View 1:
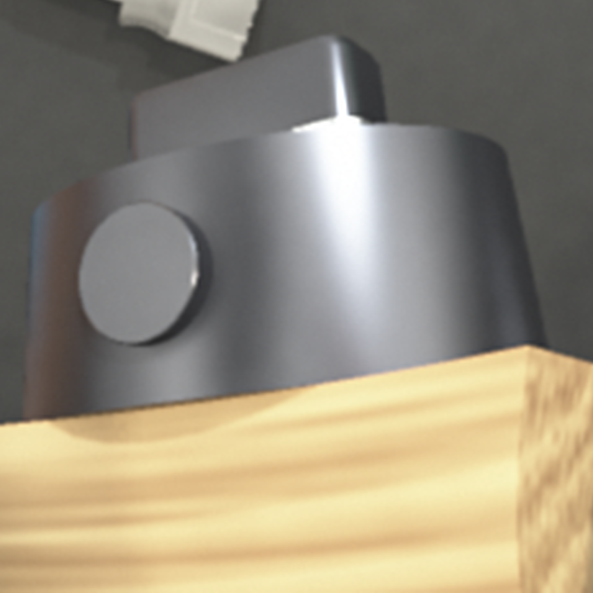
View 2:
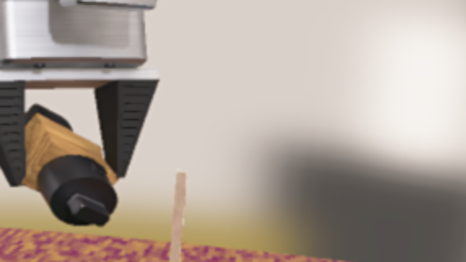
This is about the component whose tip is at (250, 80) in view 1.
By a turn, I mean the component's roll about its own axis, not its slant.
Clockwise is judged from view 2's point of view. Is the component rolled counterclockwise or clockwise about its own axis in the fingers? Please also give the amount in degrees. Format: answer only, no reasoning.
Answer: clockwise, 30 deg
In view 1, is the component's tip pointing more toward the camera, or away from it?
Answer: away
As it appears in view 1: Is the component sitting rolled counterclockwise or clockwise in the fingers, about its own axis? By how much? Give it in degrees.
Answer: counterclockwise, 30 deg
